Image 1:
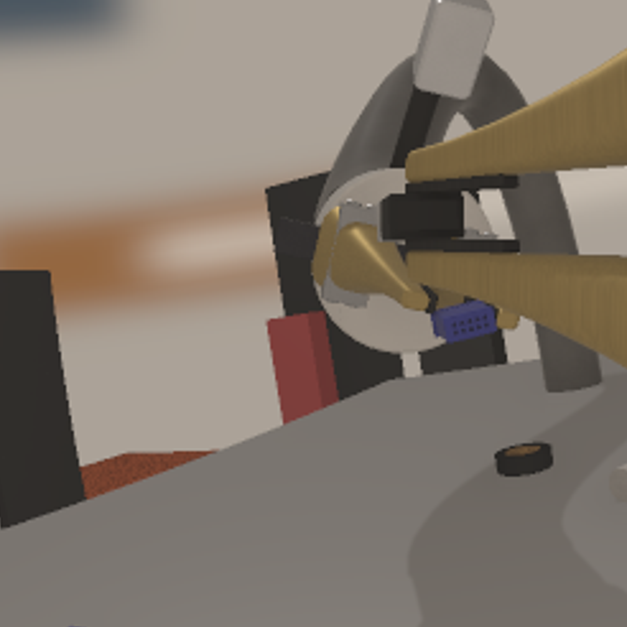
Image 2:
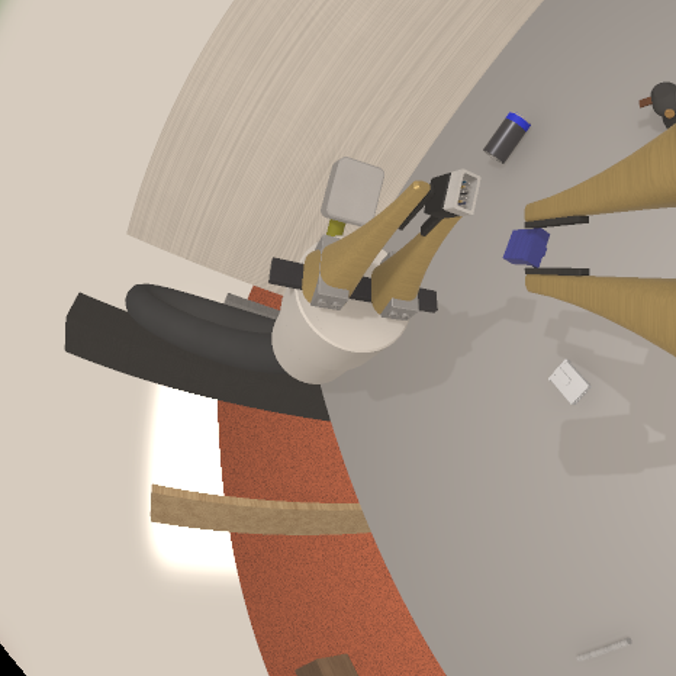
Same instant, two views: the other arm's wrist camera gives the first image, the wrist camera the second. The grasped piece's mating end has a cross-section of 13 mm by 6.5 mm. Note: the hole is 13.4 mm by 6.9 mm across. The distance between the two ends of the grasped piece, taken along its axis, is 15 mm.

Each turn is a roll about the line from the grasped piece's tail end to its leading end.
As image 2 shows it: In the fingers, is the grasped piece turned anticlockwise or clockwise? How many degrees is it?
Clockwise, 25°

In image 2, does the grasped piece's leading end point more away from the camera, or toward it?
Away

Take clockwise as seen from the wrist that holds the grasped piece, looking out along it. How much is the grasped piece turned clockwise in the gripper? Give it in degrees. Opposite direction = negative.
+25

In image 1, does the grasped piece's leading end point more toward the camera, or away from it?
Toward
